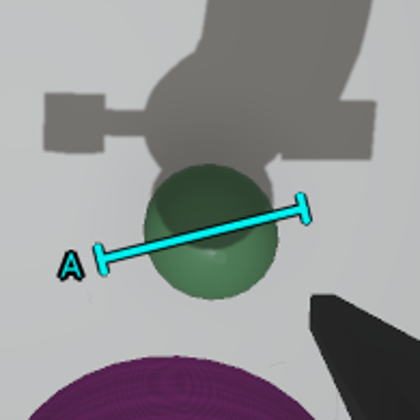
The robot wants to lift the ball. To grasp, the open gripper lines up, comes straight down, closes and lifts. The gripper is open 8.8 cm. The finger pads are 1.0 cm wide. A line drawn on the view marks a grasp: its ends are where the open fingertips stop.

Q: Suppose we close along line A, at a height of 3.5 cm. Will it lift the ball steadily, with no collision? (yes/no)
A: yes
